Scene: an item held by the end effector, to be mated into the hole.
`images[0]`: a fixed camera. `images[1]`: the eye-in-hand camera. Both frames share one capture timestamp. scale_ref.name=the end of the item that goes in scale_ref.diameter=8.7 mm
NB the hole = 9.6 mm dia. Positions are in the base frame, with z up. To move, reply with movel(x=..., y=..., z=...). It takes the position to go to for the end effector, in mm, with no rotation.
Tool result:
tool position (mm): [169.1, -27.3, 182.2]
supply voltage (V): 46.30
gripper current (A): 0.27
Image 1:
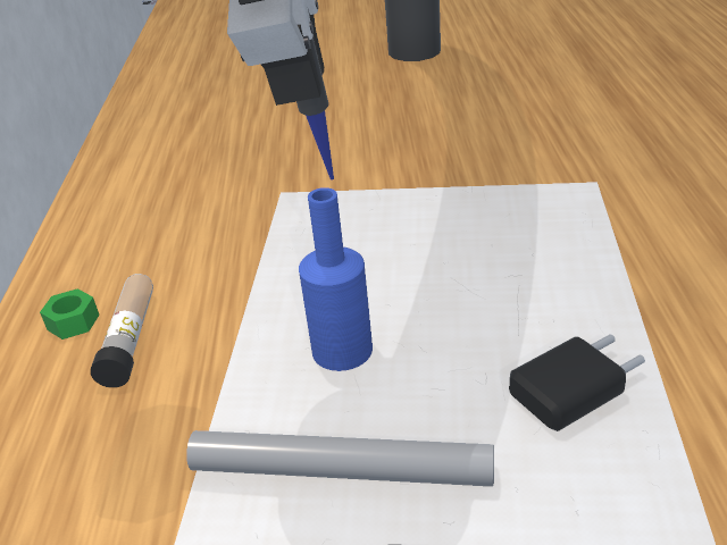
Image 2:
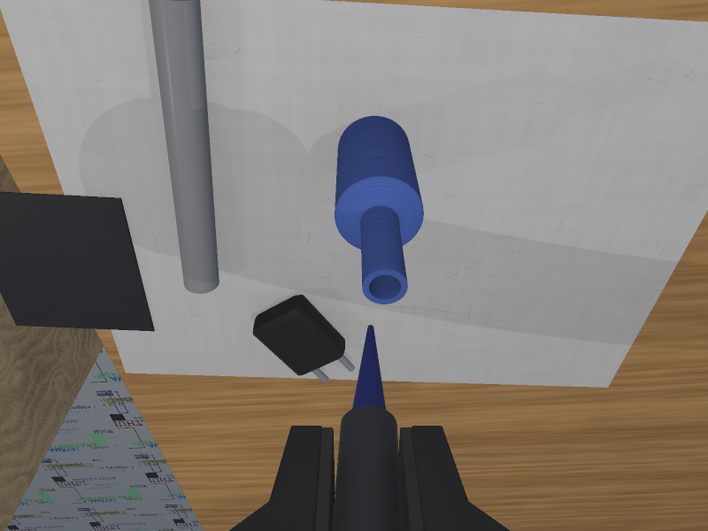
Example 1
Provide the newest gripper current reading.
0.27 A
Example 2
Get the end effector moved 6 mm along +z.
movel(x=169.1, y=-27.3, z=188.2)
